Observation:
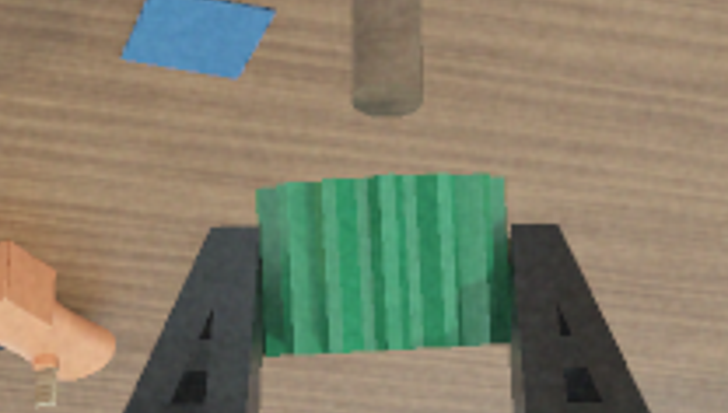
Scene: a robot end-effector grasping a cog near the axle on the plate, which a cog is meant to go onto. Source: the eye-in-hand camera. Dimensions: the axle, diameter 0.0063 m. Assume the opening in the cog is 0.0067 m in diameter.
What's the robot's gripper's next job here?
Swing the cog's tail end 3 degrees left and 22 degrees toward the camera, pivoting on its leading end. Move the cog 1 mm right and 3 mm away from the camera. Then guide it straight on.
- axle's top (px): [387, 100]
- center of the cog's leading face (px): [379, 185]
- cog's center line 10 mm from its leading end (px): [385, 304]
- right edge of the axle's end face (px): [423, 100]
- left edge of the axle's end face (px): [350, 100]
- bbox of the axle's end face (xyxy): [351, 82, 423, 117]
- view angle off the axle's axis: 61 degrees
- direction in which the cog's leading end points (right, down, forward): [-0.05, -1.00, 0.05]
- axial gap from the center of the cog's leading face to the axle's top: 10 mm
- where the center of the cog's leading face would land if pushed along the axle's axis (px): [379, 84]
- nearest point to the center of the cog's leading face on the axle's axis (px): [387, 199]
